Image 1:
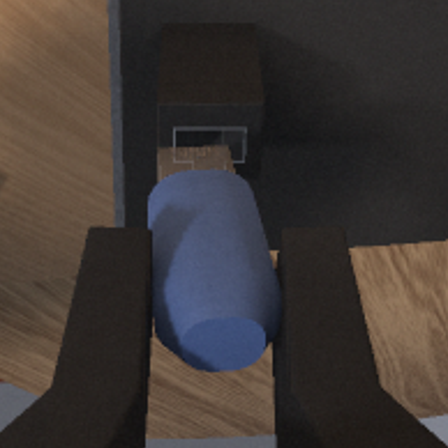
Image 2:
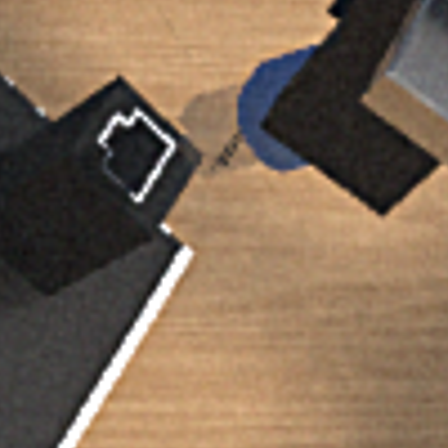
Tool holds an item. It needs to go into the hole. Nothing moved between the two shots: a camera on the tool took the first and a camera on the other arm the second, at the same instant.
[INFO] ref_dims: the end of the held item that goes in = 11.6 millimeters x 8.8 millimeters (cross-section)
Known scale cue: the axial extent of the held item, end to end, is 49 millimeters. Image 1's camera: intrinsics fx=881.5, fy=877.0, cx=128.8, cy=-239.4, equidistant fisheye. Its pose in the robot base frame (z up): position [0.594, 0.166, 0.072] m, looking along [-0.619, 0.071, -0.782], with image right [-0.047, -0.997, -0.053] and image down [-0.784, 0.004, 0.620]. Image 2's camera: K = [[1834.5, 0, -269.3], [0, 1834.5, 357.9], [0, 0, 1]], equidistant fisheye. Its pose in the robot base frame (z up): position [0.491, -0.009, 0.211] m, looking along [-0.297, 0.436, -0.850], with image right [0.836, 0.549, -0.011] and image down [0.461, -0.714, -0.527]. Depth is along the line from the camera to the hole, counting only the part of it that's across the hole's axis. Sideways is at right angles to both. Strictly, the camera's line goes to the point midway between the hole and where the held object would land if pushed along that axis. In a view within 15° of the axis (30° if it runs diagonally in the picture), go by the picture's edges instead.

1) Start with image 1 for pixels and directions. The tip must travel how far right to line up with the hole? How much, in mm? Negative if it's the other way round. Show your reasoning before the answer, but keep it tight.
Tip at [193, 163], hole at [209, 145]
Gap along the axis ≈ 10.8 mm
Pushed straight in, it lands at [193, 127]
Its miss has a component of 16.0 px left
Scale that way ≈ 5.62 px/mm
Offset = 16.0 / 5.62 = 2.8 mm
=> +2.8

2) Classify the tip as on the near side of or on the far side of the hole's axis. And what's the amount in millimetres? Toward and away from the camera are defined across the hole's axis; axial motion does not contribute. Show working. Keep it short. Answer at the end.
Image 1: tip at [193, 163], hole at [209, 145]
Image 2: tip at [206, 135], hole at [137, 155]
Let g be the gap along the axis, d the offset away from image 1's camera, and s the offset to the right in image 1
s ≈ -2.8 mm
In image 1 it looks 3.0 mm out along the axis: 0.59 g + 0.81 d + 0.01 s = 3.0
In image 2 it looks 10.2 mm out along the axis: 0.66 g - 0.26 d - 0.71 s = 10.2
Solving: g = 10.8 mm, d = -4.1 mm
=> near side, 4.1 mm

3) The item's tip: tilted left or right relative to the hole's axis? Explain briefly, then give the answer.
Tip at [193, 163]
30 mm back along its center line: [209, 260]
If it were straight, that would be at [191, 286]
The difference has a component of 18.2 px right
At about 7.31 px/mm, that's 18.2 / 7.31 = 2.5 mm
Its tail end leans asin(2.5 / 30) = 5° that way, so its tip points left
=> left

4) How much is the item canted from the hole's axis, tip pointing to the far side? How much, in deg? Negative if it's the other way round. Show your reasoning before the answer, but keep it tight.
Tip at [193, 163]
30 mm back along its center line: [209, 260]
If it were straight, that would be at [191, 286]
The difference has a component of 23.1 px to the near side
At about 4.91 px/mm, that's 23.1 / 4.91 = 4.7 mm
Its tail end leans asin(4.7 / 30) = 9° that way, so its tip points to the far side
=> +9

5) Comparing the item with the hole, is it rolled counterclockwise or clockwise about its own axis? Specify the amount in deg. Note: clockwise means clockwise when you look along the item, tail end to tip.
0°
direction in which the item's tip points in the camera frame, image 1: [-0.01, -0.03, 1.00]
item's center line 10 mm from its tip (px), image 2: [252, 122]
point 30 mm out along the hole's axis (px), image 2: [258, 80]
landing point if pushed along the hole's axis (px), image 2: [165, 160]

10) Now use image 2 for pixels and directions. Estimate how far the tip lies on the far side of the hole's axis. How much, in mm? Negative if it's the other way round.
+4.1
